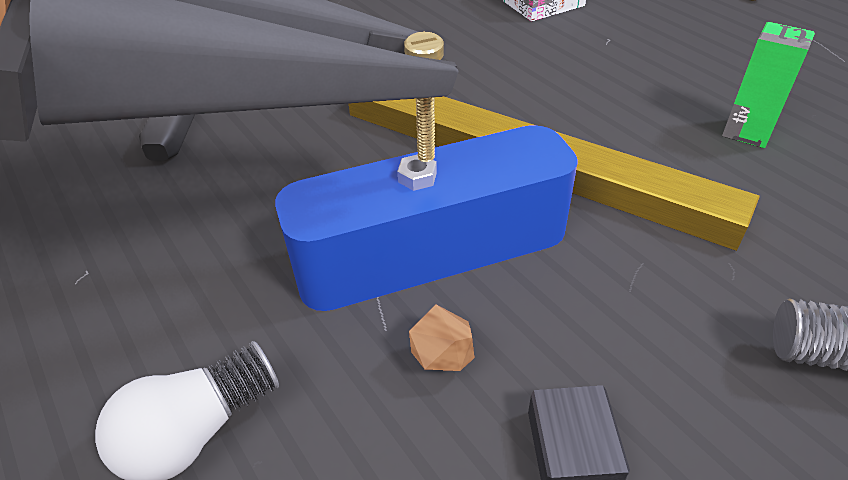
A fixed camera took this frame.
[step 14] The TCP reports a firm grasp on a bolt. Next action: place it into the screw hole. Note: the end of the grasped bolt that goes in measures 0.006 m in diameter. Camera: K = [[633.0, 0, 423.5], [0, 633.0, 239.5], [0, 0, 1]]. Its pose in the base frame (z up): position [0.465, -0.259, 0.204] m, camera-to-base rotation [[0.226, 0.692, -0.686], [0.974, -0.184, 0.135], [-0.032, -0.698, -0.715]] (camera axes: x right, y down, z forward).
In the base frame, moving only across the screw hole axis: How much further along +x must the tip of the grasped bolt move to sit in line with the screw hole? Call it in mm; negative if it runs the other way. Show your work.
Move right ≈ -3.3 mm, along [0.20, 0.98, 0.00]
Move to the far side ≈ -1.0 mm, along [-0.98, 0.20, 0.00]
x: -3.3 × 0.2 + -1.0 × -0.98 = 0.3 mm
=> 0.3
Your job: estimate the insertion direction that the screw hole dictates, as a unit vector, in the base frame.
[0.00, 0.00, -1.00]
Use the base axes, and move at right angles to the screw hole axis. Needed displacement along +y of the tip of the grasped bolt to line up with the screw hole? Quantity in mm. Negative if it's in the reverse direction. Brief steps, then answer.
Move right ≈ -3.3 mm, along [0.20, 0.98, 0.00]
Move to the far side ≈ -1.0 mm, along [-0.98, 0.20, 0.00]
y: -3.3 × 0.98 + -1.0 × 0.2 = -3.4 mm
=> -3.4
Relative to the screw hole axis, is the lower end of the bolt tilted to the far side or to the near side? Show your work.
If it were straight, the bolt would be seen about 52° from end-on
It's seen about 49° from end-on
Its tail end leans 52 - 49 = 3° to the near side, so its lower end points to the far side
=> Far side
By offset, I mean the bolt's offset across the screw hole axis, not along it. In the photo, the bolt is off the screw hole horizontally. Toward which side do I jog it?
The left side
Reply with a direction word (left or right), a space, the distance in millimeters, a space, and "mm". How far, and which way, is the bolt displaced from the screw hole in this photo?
right 3.3 mm
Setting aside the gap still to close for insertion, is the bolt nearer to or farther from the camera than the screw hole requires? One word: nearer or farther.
farther
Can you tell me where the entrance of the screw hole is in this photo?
[416, 165]
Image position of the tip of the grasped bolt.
[426, 156]
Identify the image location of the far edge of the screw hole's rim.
[416, 159]
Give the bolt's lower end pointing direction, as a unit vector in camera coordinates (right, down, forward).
[0.02, 0.66, 0.75]
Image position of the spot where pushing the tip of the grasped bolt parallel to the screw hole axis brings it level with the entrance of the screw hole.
[426, 163]
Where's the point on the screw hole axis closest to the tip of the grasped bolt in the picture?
[416, 159]
